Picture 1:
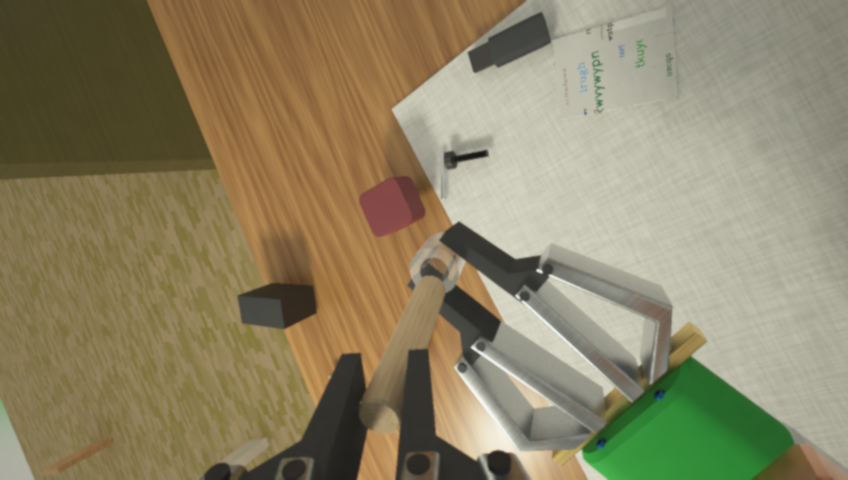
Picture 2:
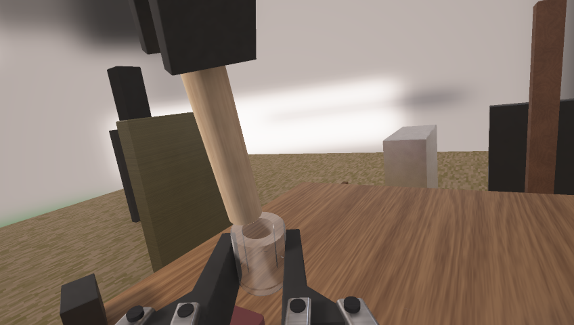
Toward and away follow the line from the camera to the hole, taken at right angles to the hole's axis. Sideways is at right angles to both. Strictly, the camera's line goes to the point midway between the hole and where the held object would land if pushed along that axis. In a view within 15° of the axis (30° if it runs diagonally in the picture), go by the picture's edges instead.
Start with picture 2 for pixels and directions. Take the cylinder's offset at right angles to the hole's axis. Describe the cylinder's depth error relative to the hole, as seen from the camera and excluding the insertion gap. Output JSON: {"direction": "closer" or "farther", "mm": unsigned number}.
{"direction": "closer", "mm": 2}
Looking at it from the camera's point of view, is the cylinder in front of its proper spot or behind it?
front
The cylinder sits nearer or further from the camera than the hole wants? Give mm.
Nearer, 2 mm.
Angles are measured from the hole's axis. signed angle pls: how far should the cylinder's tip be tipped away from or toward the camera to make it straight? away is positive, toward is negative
-3°
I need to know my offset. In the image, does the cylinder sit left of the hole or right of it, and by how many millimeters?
Left of it, 4 mm
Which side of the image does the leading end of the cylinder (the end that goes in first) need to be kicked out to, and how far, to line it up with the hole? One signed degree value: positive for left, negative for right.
6°
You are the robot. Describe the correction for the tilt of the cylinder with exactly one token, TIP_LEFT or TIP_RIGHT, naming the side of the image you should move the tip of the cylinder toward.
TIP_LEFT
